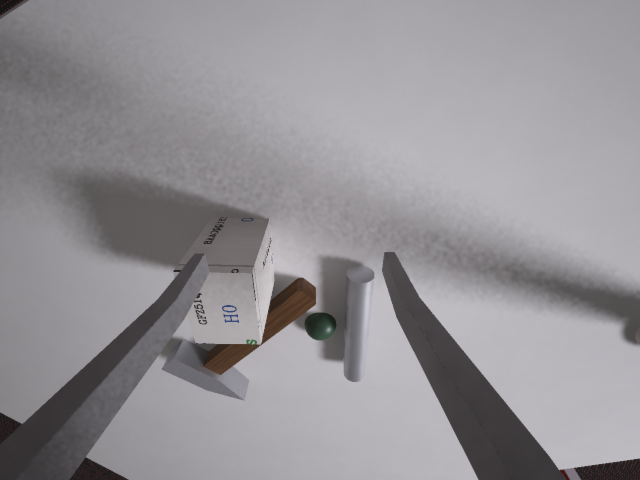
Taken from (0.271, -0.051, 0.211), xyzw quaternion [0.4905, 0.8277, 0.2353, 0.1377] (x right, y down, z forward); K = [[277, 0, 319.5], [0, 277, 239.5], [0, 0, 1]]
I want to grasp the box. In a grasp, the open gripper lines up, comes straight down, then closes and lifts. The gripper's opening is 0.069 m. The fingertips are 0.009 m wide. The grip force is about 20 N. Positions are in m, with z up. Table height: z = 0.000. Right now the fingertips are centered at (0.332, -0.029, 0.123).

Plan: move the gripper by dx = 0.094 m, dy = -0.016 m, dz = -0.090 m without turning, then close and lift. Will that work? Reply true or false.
true

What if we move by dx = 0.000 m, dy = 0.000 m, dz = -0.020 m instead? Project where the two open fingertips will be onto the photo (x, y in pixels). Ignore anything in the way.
(222, 237) and (374, 235)

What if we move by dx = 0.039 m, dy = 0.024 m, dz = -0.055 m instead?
(254, 269) and (361, 268)

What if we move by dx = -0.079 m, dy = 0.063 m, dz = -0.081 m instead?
(404, 122) and (525, 121)

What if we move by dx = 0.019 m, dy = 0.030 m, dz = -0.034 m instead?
(270, 270) and (394, 269)
